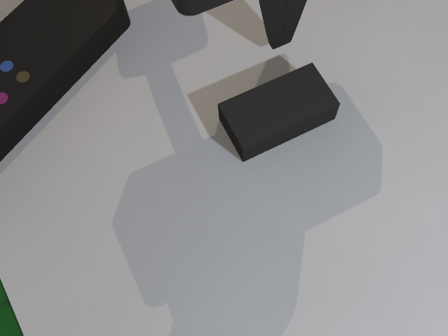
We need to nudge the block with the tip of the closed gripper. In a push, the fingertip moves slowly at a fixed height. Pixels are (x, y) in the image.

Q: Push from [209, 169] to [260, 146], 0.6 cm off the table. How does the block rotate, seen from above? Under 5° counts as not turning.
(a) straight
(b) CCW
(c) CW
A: b
